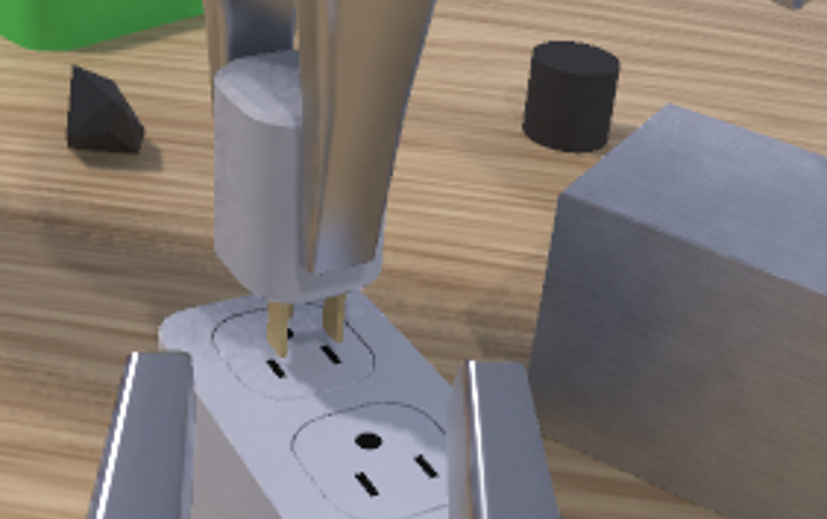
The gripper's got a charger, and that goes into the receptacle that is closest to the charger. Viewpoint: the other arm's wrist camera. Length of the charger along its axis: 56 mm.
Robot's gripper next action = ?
It's lined up and straight, so guide it straight in.
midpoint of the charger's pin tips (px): (293, 330)
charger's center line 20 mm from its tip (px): (297, 247)
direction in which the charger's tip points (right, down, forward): [-0.03, 0.82, 0.57]
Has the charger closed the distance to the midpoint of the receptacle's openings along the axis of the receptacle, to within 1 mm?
no
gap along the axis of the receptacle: 5 mm
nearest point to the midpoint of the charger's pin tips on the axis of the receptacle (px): (294, 330)
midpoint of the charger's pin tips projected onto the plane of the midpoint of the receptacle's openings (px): (293, 348)
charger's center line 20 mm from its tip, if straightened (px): (298, 247)
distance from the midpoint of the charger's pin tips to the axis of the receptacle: 0 mm
